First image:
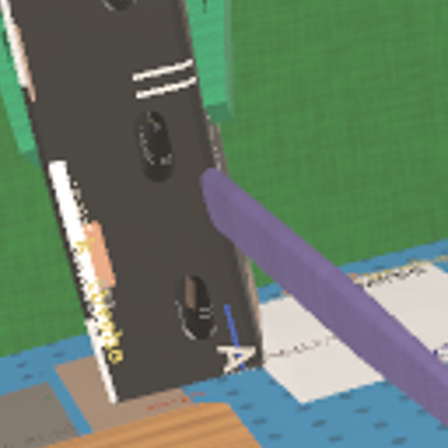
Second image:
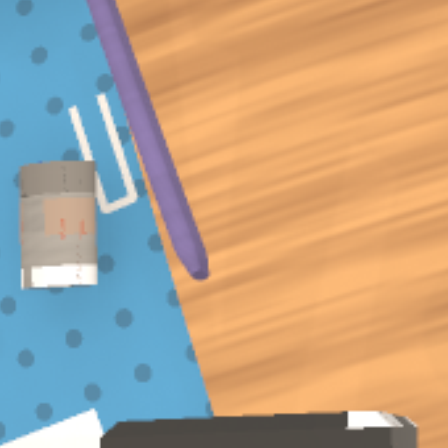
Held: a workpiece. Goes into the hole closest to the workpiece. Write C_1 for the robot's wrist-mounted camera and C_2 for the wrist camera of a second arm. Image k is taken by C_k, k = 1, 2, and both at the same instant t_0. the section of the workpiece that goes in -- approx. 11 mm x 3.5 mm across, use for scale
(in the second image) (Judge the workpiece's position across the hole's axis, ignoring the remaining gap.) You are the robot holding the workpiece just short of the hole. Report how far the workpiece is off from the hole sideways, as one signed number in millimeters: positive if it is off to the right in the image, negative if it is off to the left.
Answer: -9 mm

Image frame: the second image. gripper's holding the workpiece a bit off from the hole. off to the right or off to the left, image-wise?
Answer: to the left

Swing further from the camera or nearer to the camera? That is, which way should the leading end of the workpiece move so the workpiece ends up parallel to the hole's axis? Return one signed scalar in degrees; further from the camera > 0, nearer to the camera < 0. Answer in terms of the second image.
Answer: 7

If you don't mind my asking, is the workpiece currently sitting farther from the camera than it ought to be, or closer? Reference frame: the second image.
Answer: farther

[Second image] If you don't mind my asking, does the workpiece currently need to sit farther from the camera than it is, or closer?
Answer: closer

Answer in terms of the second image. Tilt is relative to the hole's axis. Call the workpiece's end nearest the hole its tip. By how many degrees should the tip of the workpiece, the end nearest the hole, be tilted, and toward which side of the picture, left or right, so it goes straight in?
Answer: 19° to the left

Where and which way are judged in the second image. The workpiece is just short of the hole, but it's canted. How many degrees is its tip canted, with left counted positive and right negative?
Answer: -19°
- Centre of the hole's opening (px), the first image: (154, 146)
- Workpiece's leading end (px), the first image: (208, 190)
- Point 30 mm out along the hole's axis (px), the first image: (147, 203)
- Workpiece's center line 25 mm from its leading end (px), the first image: (262, 237)
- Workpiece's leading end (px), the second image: (199, 275)
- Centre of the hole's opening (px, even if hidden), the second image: (264, 419)
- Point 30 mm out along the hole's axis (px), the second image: (258, 224)
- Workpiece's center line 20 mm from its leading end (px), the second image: (159, 164)
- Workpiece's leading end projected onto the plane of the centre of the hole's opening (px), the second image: (203, 422)
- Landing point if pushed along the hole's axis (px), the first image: (209, 148)
